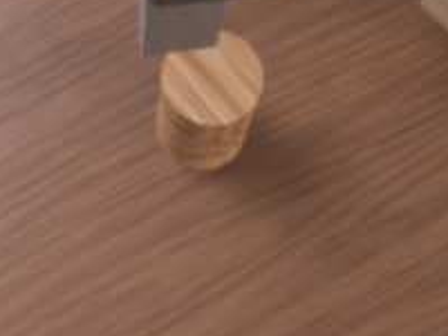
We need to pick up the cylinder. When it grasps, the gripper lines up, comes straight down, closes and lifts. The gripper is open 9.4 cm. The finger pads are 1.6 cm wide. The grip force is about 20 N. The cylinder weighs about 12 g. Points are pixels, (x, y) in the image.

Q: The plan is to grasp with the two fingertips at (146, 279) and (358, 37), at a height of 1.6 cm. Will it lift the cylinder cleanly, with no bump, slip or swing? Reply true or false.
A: false
